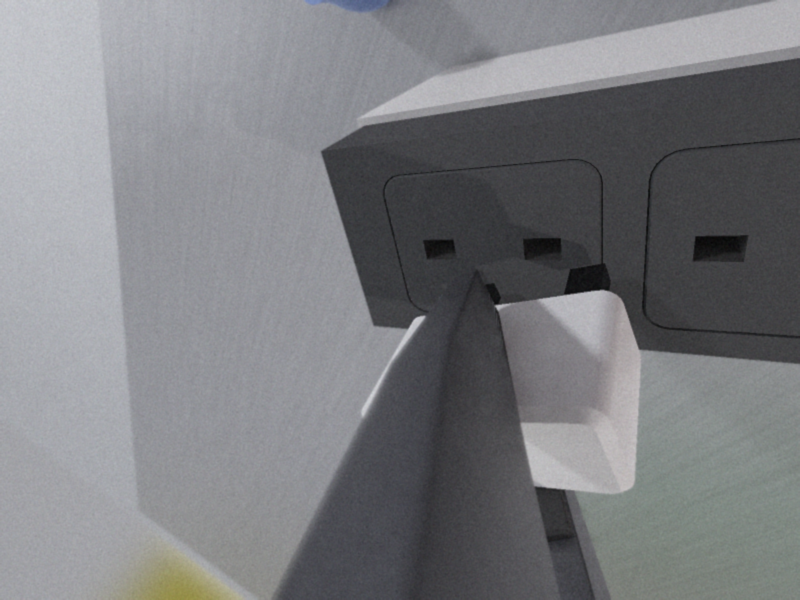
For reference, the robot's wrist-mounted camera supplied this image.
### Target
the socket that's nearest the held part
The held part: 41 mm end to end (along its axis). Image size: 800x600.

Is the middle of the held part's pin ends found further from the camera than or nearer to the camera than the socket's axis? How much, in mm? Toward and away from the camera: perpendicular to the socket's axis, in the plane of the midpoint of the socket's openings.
Further, 1.3 mm

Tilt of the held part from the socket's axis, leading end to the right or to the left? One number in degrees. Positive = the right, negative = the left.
-2

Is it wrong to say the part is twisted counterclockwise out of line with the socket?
No

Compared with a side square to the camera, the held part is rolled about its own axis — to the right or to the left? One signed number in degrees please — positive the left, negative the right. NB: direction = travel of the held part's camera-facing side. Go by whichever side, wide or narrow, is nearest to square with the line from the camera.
33

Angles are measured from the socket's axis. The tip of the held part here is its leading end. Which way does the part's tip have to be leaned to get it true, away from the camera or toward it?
Away

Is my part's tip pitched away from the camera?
No.

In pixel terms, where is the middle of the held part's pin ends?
[534, 282]

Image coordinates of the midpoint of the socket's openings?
[488, 249]

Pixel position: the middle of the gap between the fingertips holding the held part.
[505, 353]

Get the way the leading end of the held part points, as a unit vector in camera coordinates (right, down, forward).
[0.41, -0.61, 0.68]

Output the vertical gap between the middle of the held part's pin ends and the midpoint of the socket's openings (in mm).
2.6 mm

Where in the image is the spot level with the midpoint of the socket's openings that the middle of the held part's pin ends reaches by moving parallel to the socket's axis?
[536, 276]

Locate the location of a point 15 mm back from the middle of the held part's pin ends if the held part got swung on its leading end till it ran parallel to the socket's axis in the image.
[517, 326]
